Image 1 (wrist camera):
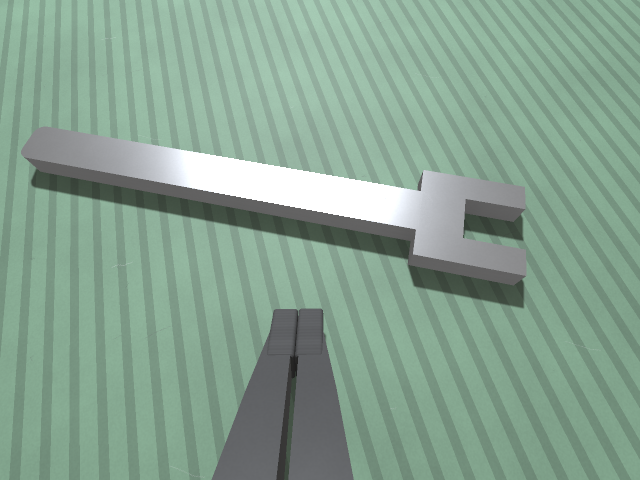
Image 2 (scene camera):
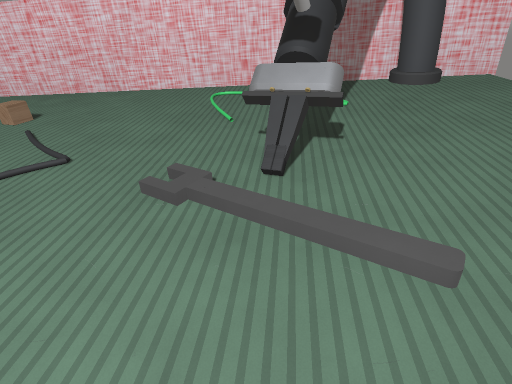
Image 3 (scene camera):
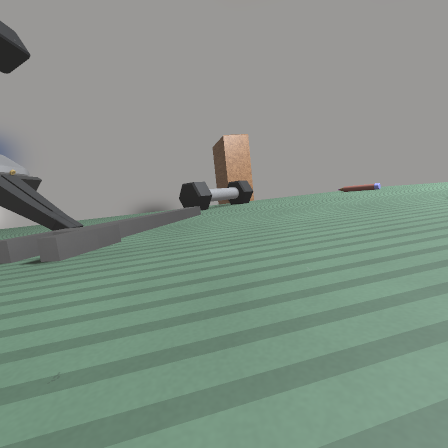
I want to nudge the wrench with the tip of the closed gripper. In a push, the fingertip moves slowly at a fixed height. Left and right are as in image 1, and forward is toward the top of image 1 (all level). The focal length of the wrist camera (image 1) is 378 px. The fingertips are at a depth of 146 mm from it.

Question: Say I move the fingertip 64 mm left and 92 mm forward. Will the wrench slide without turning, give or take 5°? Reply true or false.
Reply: false
